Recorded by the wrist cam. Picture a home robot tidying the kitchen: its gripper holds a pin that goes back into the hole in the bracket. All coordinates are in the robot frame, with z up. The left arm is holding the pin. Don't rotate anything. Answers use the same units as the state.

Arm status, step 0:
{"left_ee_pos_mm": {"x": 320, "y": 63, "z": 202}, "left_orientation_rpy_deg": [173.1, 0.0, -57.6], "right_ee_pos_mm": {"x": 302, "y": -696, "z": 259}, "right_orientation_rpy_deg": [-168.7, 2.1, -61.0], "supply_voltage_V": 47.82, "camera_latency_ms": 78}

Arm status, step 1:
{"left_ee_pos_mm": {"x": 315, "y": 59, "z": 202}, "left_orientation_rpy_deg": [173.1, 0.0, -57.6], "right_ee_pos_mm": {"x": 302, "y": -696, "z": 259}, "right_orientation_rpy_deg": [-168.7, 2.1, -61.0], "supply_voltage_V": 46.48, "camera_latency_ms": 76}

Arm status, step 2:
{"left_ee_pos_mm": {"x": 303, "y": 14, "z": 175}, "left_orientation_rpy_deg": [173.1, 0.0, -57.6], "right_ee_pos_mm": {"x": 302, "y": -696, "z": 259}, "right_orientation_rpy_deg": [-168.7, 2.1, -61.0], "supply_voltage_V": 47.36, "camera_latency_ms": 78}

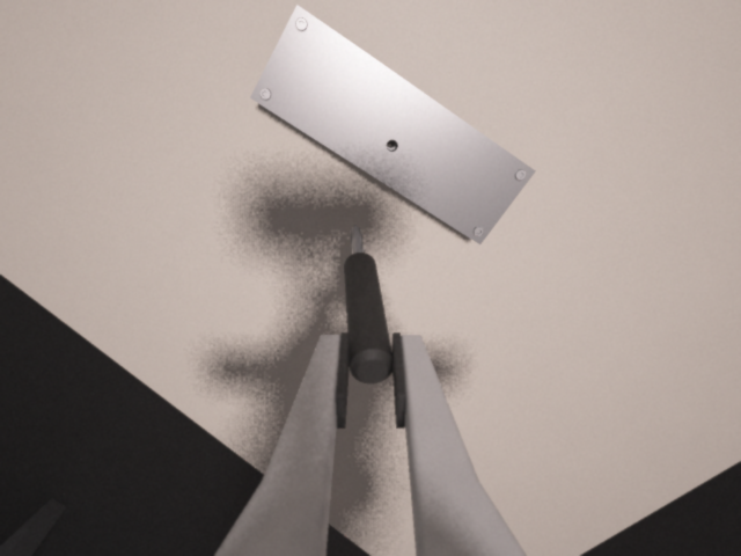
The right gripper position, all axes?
{"x": 302, "y": -696, "z": 259}
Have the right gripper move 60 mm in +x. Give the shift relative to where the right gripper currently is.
{"x": 60, "y": 0, "z": 0}
